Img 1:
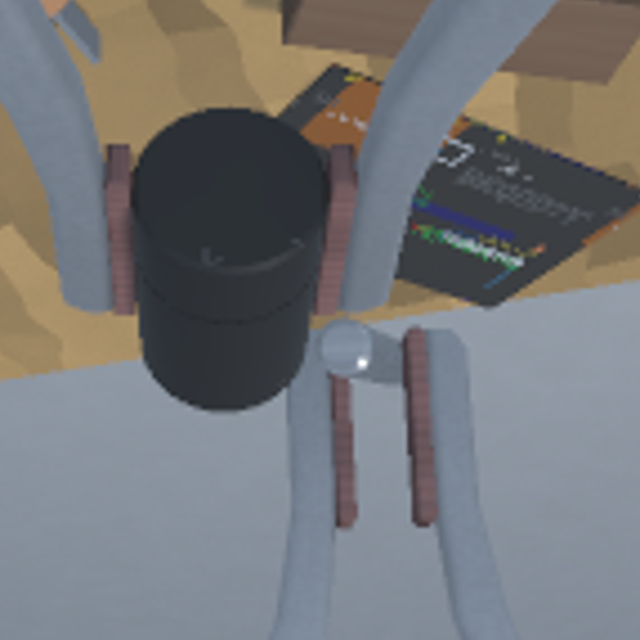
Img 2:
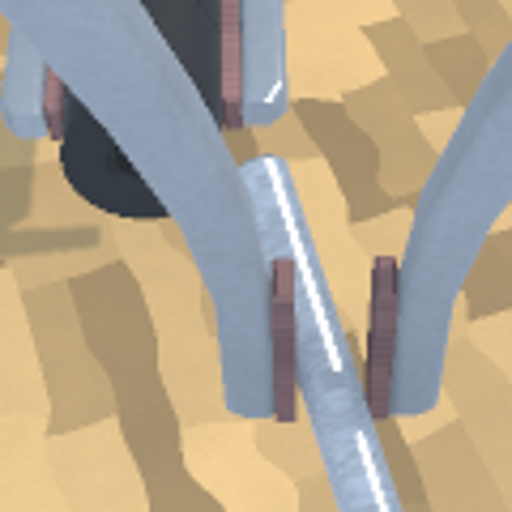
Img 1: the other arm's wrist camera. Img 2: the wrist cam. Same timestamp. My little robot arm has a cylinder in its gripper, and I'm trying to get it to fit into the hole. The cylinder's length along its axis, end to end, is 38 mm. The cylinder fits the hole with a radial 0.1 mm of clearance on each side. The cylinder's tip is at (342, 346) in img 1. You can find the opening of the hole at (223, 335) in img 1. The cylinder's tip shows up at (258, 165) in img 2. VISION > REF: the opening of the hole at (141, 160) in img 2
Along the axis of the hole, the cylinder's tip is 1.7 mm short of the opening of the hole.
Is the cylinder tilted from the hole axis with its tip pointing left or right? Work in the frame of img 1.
Left

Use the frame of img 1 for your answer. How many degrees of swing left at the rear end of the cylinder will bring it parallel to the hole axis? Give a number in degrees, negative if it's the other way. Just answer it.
+11.3

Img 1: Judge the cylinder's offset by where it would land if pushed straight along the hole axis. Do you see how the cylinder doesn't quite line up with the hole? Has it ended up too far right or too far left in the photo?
It's ended up too far right.

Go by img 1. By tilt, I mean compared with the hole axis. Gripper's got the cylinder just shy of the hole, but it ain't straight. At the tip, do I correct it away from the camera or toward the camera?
Away

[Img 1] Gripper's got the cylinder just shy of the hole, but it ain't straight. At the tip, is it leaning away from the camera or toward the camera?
Toward

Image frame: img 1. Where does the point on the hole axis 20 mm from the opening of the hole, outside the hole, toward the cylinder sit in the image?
(219, 429)

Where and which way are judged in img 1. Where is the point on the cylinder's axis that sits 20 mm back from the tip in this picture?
(372, 356)

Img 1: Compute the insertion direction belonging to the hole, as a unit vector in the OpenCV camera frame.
[0.00, -0.47, -0.88]

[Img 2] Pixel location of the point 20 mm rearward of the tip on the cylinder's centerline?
(323, 367)

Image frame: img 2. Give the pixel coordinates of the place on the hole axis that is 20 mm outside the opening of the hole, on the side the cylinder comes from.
(134, 321)

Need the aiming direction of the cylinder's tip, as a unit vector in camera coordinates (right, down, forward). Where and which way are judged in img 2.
[-0.29, -0.93, 0.21]

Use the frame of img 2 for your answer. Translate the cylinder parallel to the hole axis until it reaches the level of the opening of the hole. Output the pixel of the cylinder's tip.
(257, 152)

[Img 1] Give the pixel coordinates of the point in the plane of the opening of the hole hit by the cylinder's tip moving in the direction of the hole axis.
(344, 337)
